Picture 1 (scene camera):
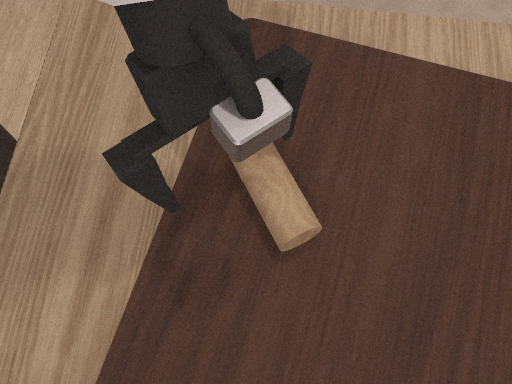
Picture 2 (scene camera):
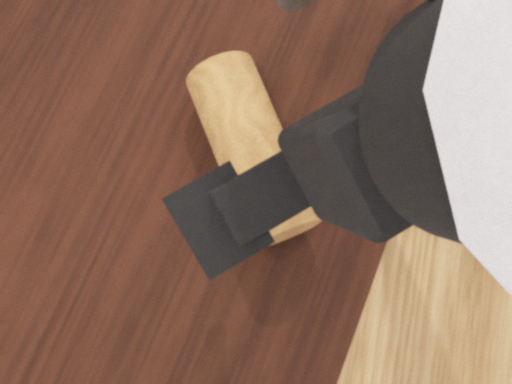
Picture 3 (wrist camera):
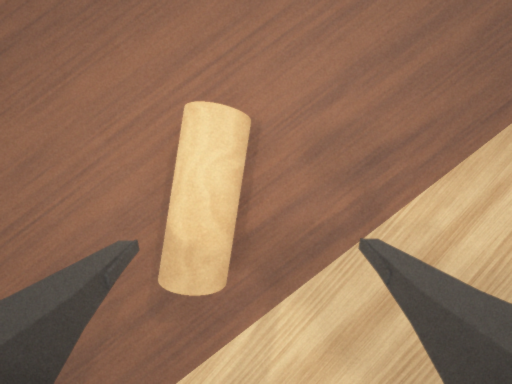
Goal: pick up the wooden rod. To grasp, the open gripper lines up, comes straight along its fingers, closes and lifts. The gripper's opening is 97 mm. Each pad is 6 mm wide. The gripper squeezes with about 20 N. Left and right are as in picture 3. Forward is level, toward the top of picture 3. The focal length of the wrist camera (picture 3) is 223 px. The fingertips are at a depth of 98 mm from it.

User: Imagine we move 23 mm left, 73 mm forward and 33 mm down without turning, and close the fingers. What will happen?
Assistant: It slips out as the fingers close.

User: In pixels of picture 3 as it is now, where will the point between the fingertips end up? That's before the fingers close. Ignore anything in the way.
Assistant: [211, 105]

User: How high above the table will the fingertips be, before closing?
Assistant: 21 mm
